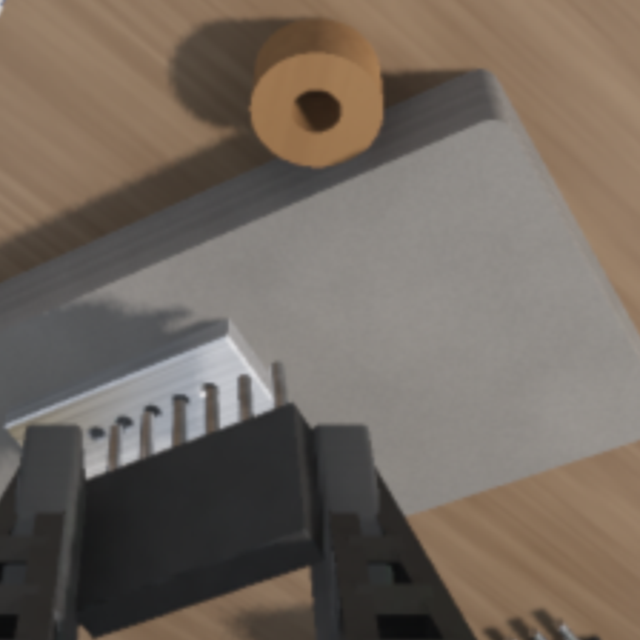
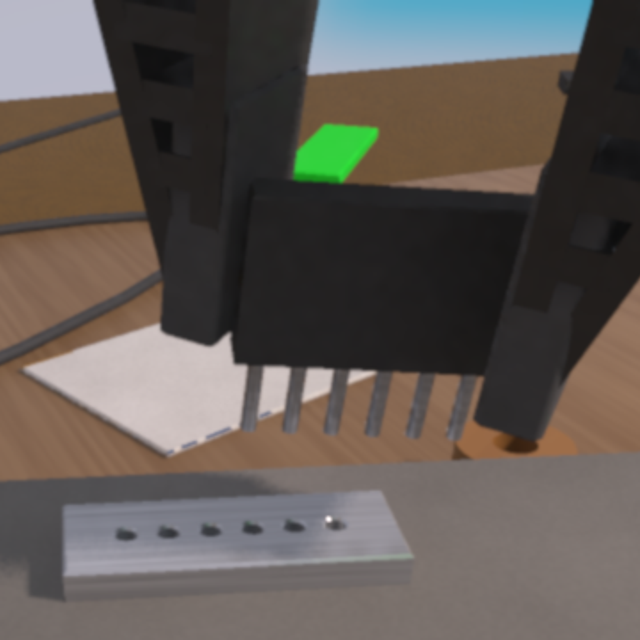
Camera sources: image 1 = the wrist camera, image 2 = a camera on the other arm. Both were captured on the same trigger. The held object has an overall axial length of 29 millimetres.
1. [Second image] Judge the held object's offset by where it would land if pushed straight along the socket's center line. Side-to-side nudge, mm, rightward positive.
-14 mm

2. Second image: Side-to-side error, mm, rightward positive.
14 mm

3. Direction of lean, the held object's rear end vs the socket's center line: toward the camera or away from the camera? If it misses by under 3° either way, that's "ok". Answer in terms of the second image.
Toward

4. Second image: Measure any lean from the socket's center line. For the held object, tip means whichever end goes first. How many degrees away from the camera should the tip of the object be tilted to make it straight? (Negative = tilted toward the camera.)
-4°

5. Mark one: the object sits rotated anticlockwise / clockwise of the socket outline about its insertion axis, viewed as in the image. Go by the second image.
clockwise

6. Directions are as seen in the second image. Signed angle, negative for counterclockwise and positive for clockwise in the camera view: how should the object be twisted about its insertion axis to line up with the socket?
-3°

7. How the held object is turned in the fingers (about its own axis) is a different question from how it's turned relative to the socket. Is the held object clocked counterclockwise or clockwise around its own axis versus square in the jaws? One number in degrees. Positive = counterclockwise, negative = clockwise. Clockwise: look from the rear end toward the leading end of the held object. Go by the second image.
28

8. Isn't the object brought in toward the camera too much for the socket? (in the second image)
No

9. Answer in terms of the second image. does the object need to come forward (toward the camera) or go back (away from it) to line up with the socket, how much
forward, 10 mm

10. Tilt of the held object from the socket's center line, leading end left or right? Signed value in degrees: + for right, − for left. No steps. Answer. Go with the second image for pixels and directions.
-5

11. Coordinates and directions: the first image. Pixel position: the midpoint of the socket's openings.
(138, 418)

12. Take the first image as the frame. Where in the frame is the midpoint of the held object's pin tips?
(195, 398)

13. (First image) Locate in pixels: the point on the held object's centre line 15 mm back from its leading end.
(195, 487)

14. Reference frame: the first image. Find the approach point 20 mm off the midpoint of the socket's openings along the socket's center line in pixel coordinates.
(117, 526)

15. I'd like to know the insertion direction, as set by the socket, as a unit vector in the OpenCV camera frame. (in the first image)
[0.10, -0.46, 0.88]

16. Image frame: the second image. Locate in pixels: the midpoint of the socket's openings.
(231, 528)

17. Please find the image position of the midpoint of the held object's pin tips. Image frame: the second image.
(351, 432)

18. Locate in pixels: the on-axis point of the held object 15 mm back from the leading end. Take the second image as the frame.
(373, 319)

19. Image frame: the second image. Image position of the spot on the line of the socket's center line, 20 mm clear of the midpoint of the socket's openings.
(236, 376)

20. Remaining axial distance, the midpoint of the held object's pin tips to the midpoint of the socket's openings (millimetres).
9 mm

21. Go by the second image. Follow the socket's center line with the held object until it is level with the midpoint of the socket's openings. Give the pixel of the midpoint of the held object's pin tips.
(345, 494)

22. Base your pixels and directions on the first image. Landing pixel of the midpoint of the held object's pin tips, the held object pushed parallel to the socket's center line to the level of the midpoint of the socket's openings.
(201, 353)
